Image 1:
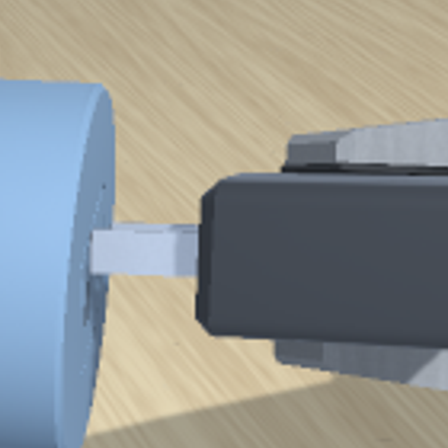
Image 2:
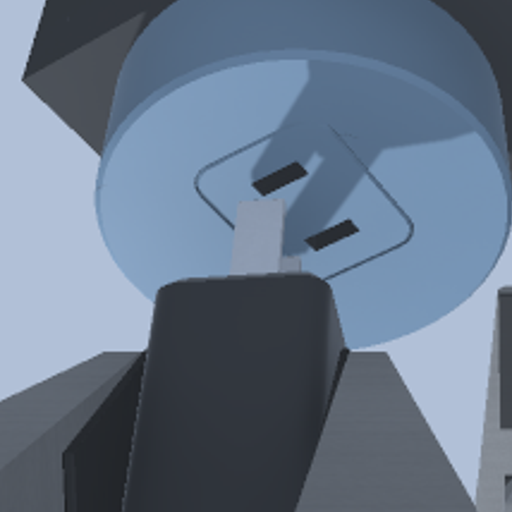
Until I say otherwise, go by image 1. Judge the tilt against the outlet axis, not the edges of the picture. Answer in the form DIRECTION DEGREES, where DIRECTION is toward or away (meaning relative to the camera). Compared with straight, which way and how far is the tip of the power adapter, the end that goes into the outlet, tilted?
away 7
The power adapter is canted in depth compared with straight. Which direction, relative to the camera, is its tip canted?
Away from the camera
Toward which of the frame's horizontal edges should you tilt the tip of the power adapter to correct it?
Toward the top edge
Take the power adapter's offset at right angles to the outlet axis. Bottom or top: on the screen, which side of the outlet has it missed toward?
top
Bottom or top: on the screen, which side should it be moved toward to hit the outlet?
bottom
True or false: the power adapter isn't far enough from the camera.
True
